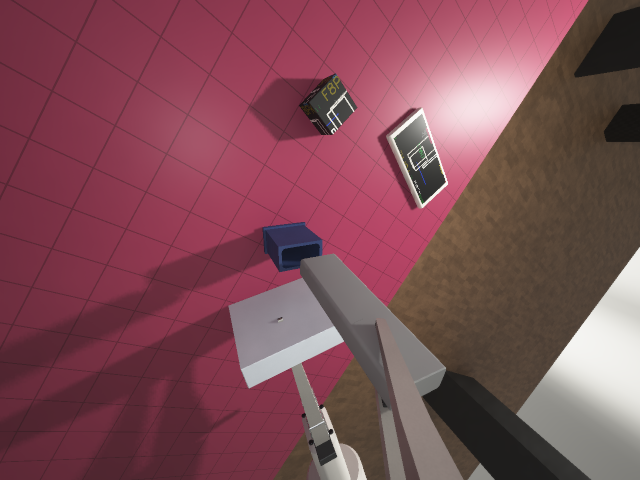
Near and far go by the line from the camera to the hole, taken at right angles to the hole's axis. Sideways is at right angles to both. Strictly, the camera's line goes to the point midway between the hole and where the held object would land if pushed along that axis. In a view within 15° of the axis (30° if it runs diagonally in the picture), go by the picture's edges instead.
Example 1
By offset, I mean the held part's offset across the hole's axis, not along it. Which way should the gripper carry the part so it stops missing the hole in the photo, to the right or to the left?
It should carry it to the left.
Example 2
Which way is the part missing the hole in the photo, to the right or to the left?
It's missing it to the right.
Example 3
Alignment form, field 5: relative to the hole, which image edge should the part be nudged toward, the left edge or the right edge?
Left edge
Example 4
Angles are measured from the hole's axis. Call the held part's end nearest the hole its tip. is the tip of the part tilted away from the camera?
no
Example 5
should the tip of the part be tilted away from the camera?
yes
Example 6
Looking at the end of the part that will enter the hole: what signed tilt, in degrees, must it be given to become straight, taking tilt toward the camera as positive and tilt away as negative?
-4.6°
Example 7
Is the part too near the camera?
No
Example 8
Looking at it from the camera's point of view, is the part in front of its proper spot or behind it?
behind
